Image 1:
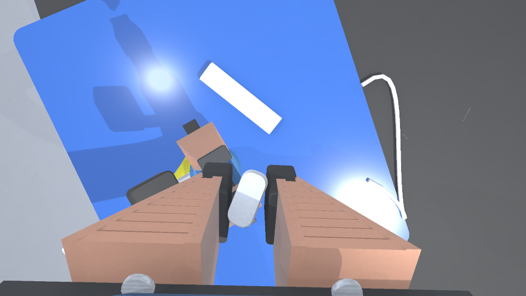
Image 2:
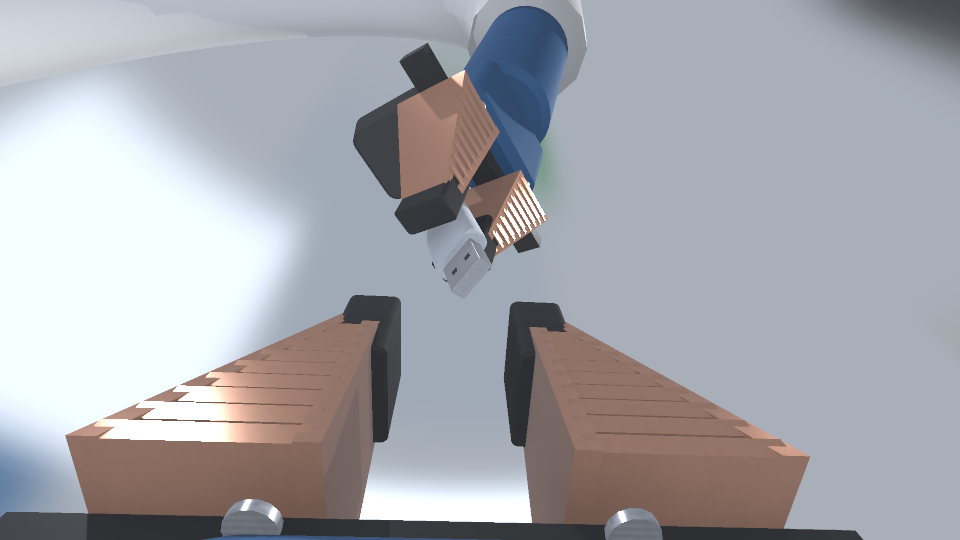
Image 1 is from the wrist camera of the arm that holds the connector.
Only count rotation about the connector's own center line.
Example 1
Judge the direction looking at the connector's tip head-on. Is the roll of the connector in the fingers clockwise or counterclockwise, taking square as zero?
counterclockwise
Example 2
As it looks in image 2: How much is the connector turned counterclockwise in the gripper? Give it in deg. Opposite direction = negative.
19
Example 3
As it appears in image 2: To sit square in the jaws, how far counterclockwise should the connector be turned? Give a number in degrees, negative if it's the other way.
-19
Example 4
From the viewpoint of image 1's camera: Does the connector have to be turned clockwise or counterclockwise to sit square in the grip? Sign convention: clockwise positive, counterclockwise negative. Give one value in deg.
-19
